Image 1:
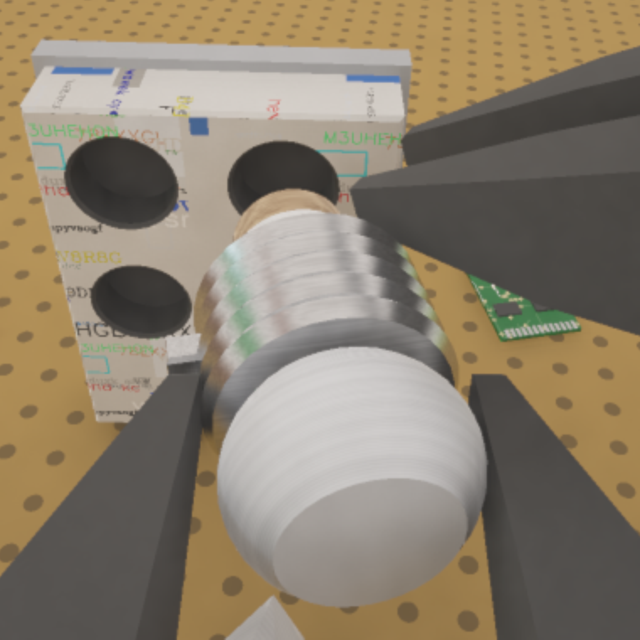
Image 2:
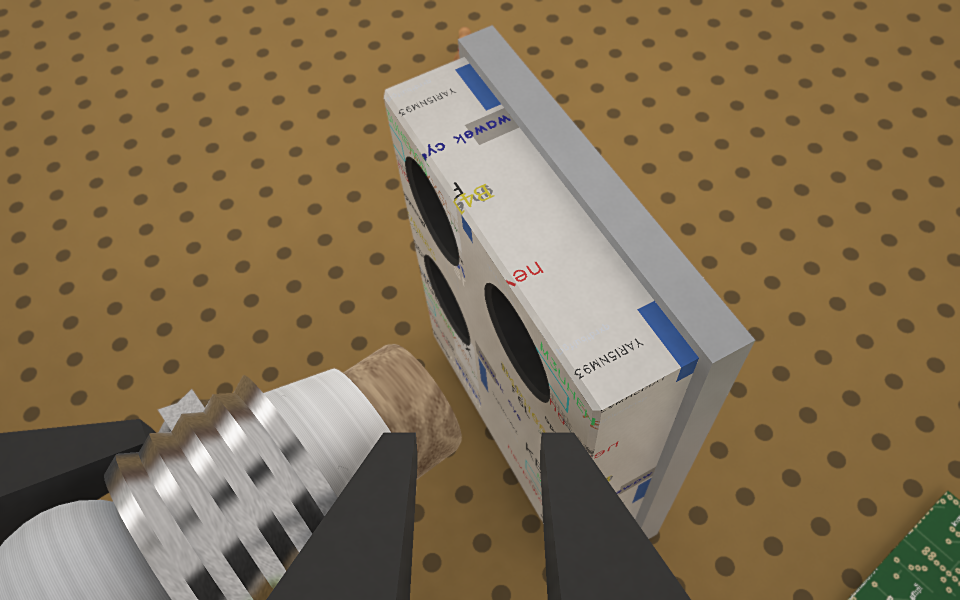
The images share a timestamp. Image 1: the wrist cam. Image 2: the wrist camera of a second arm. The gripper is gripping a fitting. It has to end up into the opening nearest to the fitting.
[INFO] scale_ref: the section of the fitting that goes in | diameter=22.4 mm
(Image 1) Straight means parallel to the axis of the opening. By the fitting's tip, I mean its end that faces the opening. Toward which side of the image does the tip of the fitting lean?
Left
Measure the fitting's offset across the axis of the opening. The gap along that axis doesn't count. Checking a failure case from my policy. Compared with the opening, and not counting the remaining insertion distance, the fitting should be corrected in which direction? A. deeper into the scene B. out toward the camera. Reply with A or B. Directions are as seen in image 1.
A
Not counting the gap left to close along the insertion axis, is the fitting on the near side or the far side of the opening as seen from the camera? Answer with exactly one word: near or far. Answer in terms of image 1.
near
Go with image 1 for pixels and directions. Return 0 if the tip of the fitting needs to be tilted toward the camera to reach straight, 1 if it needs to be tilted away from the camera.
0
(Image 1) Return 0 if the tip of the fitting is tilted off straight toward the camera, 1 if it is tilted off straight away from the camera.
1
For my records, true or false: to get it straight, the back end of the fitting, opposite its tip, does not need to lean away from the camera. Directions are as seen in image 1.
False
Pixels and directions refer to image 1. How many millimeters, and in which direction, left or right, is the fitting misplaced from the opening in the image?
2.0 mm, right
